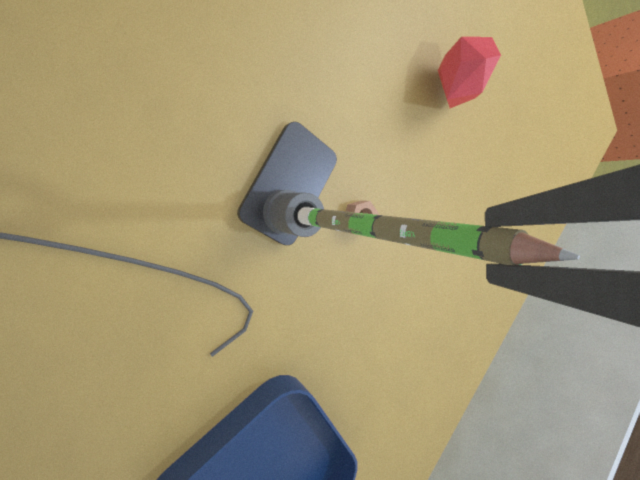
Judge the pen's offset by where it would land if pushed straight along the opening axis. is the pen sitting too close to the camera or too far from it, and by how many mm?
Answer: too close to the camera, 4.5 mm
